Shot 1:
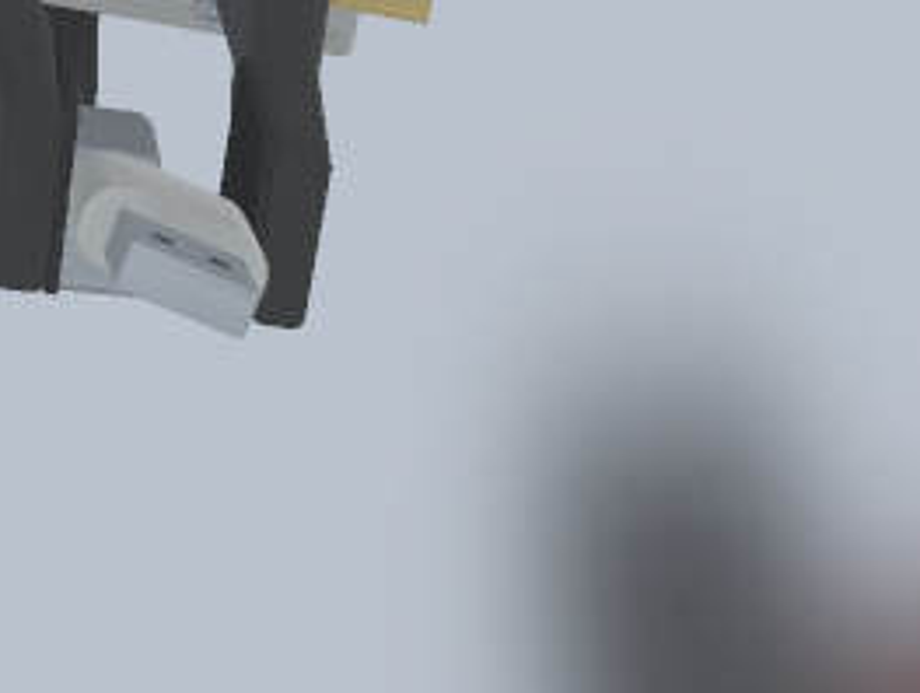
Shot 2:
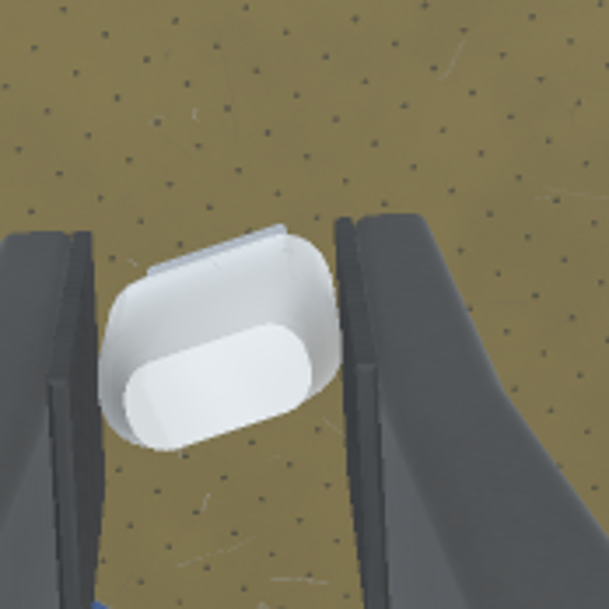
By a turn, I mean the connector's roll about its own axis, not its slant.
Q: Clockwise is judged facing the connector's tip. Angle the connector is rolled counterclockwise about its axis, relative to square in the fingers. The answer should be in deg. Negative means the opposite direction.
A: -15.0
